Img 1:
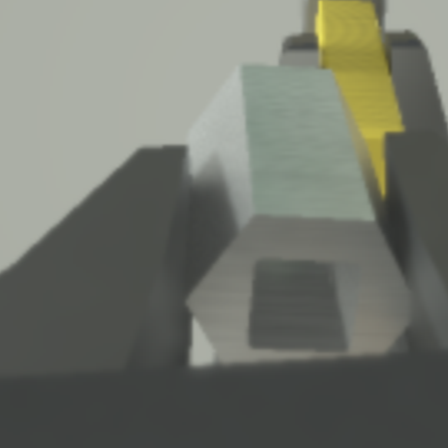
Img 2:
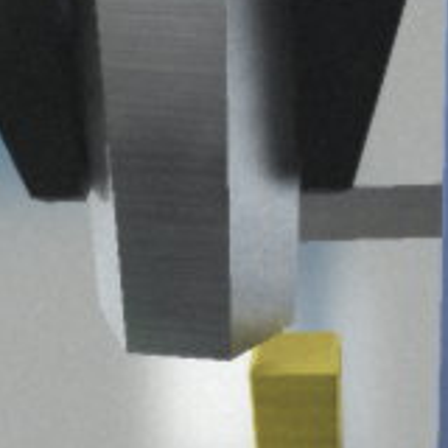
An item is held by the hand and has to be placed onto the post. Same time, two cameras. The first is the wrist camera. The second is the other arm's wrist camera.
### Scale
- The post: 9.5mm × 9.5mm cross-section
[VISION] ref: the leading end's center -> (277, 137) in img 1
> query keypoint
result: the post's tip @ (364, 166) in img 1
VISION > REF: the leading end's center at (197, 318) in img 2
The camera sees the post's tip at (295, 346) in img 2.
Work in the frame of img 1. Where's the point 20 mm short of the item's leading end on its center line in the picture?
(289, 215)
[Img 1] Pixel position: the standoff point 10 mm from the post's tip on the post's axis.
(369, 201)
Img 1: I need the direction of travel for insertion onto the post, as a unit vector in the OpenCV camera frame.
[0.00, -0.37, 0.93]
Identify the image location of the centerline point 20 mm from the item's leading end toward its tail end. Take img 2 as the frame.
(190, 134)
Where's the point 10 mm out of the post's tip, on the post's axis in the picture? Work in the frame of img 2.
(290, 257)
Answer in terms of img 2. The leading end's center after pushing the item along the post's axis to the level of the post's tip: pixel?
(198, 331)
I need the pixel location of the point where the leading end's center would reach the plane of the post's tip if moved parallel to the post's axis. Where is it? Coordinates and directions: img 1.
(278, 132)
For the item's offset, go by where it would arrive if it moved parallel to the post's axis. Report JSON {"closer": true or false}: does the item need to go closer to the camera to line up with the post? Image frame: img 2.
{"closer": true}
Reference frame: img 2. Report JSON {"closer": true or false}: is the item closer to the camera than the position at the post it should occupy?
{"closer": false}
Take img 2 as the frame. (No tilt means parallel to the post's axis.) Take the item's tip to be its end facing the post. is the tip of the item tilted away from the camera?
yes
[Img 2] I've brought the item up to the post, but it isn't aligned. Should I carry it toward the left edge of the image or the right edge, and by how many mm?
The right edge, 10.3 mm
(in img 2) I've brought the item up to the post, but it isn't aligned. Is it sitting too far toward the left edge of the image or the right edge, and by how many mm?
The left edge, 10.3 mm
